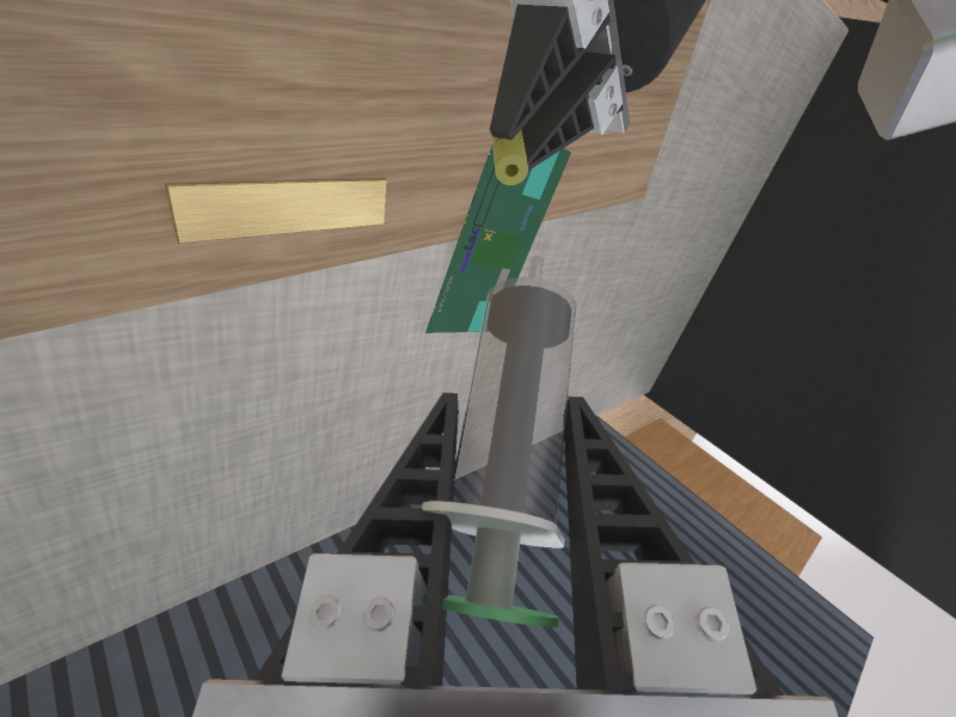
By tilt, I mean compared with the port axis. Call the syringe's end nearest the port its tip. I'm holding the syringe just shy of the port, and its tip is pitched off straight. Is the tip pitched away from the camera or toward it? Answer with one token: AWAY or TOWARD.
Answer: TOWARD
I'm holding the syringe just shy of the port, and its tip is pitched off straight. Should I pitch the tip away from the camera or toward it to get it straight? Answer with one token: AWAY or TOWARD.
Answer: AWAY
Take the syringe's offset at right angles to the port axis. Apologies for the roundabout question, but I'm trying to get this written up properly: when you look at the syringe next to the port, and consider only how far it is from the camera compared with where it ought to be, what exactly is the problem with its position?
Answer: It's too close to the camera
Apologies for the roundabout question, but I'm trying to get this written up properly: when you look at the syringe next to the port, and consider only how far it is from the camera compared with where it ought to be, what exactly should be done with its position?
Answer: Move it farther from the camera
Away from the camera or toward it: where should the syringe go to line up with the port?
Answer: Away from it
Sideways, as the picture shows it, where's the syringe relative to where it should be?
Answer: Too far right
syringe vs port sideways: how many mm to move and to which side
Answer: 4 mm, left
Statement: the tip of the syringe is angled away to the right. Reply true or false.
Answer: true
